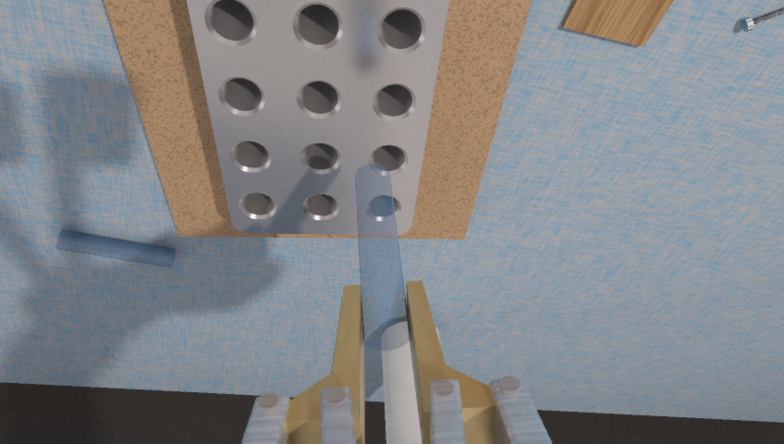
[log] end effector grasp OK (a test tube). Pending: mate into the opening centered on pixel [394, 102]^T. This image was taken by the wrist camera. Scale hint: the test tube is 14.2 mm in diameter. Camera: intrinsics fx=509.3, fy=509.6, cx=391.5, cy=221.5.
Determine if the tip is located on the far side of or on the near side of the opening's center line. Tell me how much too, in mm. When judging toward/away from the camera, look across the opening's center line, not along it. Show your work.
Tip at [372, 175], opening at [394, 102]
Gap along the axis ≈ 44.5 mm
Pushed straight in, it lands at [368, 111]
Its miss has a component of 6.7 px to the far side
Scale that way ≈ 1.86 px/mm
Offset = 6.7 / 1.86 = 3.6 mm
Answer: Far side, 3.6 mm

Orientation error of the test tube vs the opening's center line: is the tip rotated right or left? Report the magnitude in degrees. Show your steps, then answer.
Tip at [372, 175]
50 mm back along its center line: [381, 274]
If it were straight, that would be at [377, 274]
The difference has a component of 3.5 px right
At about 3.0 px/mm, that's 3.5 / 3.0 = 1.2 mm
Its tail end leans asin(1.2 / 50) = 1° that way, so its tip points left
Answer: Left, 1°
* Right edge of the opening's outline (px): [412, 101]
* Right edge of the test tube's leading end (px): [388, 174]
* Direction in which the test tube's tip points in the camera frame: [-0.09, -0.72, 0.69]
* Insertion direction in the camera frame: [-0.06, -0.72, 0.69]
